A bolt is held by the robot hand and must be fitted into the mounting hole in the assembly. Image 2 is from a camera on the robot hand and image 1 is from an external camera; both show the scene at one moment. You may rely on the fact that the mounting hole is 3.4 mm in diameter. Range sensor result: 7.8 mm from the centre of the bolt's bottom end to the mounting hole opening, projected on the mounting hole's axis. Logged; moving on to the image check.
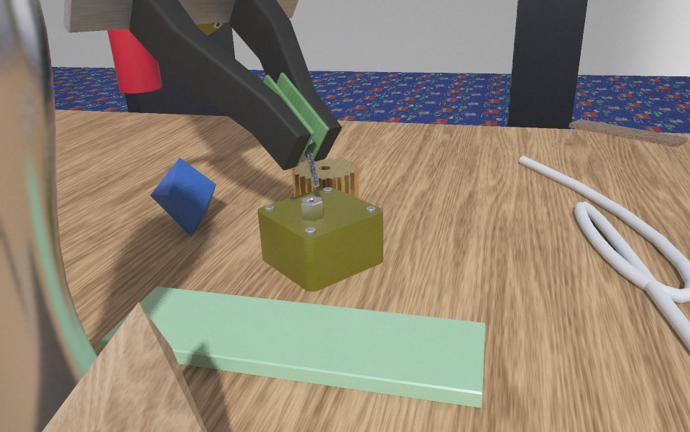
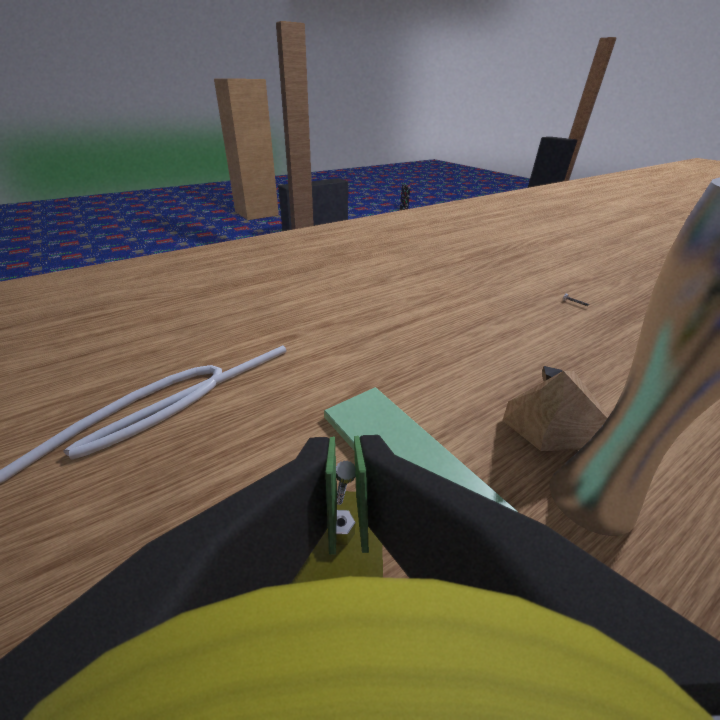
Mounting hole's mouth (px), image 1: (311, 200)
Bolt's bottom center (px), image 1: (316, 185)
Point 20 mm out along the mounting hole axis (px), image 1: (309, 159)
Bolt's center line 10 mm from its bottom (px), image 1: (311, 165)
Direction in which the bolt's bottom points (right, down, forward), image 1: [0.20, 0.91, 0.37]
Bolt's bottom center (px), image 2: (338, 501)
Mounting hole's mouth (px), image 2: (340, 520)
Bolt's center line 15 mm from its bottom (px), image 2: (343, 481)
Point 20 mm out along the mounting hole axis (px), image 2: (340, 489)
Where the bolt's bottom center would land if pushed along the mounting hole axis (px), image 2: (339, 512)
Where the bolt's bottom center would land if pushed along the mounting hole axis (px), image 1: (317, 201)
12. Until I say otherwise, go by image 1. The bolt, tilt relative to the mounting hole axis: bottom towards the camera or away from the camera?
Towards
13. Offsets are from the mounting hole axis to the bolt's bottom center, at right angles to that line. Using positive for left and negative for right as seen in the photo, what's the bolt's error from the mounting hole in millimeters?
-3 mm
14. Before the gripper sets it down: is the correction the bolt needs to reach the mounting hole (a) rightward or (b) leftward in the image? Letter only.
b
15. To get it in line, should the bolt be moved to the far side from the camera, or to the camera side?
To the far side from the camera, 2 mm.
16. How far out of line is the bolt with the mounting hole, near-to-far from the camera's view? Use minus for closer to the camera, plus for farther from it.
-2 mm
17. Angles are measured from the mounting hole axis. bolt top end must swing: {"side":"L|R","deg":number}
{"side":"R","deg":10}
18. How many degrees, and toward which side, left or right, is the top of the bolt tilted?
10 degrees, left
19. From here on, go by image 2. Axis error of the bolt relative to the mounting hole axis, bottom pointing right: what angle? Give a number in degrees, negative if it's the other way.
-6
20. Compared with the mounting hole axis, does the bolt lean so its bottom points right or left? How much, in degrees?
6 deg left
